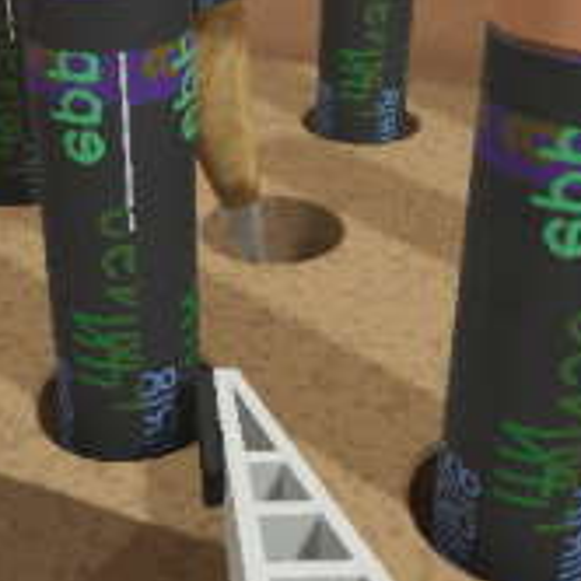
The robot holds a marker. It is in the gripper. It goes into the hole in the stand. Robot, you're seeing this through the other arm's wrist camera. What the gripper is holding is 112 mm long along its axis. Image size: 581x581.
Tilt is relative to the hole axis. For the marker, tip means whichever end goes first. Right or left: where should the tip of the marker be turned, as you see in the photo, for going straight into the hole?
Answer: left

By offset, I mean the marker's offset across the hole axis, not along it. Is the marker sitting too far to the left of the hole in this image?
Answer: Yes

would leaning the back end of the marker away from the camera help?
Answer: no

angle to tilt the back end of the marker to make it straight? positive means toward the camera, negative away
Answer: +13°

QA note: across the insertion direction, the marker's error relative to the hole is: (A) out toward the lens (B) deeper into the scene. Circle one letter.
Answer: A

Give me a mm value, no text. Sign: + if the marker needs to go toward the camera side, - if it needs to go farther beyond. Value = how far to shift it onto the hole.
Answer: -28.9

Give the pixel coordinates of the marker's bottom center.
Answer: (258, 263)

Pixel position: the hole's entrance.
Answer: (272, 225)

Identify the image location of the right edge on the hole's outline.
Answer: (344, 226)

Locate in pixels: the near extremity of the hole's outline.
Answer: (272, 262)

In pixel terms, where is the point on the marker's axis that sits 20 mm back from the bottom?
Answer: (220, 132)

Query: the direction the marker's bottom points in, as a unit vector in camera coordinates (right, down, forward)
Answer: [0.27, 0.94, 0.23]

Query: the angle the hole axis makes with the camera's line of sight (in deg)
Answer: 61

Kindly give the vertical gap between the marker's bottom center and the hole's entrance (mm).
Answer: 9.5

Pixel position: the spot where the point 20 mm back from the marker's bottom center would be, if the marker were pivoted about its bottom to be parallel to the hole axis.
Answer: (259, 137)

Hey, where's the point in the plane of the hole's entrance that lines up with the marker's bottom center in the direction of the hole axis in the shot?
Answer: (257, 318)
